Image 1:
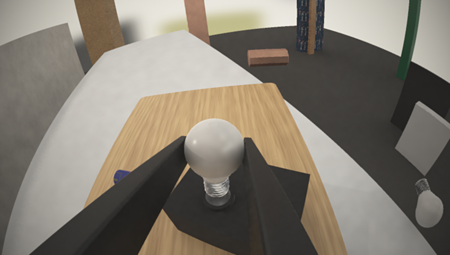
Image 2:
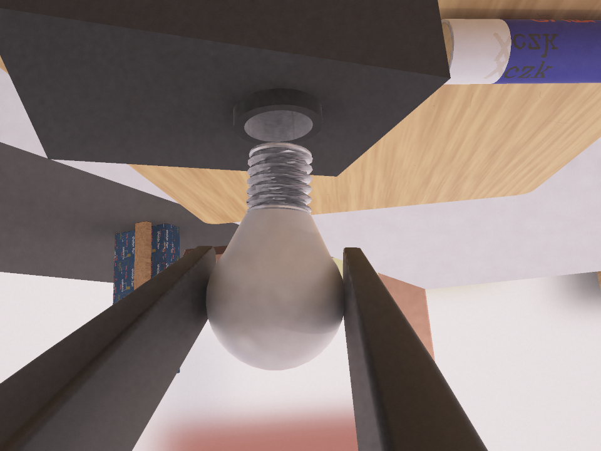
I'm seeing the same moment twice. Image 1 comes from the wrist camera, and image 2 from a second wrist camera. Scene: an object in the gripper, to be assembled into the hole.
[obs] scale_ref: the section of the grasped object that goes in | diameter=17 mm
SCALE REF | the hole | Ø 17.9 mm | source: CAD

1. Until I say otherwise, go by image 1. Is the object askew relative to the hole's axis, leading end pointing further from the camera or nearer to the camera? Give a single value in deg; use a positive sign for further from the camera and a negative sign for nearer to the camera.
0

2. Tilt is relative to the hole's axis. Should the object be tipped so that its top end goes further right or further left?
left

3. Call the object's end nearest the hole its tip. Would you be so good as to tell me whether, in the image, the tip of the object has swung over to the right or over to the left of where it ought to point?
It has swung 5° over to the left.

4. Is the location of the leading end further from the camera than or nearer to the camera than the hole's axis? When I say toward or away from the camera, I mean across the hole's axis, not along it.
further

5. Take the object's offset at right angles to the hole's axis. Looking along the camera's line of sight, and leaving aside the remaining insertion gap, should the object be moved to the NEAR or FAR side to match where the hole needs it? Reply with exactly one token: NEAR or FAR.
NEAR

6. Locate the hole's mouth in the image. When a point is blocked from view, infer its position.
x=217, y=195

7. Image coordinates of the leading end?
x=216, y=188

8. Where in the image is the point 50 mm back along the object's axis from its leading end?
x=213, y=130

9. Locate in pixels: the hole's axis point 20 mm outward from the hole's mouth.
x=214, y=178

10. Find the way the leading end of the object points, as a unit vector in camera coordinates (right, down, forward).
[0.01, 0.80, 0.60]

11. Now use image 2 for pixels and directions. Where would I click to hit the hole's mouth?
x=278, y=127

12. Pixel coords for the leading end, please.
x=280, y=153

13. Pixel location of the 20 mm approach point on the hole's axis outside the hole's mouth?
x=283, y=200

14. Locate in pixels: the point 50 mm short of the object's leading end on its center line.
x=274, y=352

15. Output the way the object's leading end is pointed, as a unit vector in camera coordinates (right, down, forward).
[0.02, -0.98, 0.21]

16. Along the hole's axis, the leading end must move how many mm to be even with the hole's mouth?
6.8 mm

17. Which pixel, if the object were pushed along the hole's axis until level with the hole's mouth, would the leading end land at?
x=279, y=129

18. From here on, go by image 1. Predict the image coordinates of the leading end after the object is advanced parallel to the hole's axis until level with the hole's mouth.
x=218, y=193
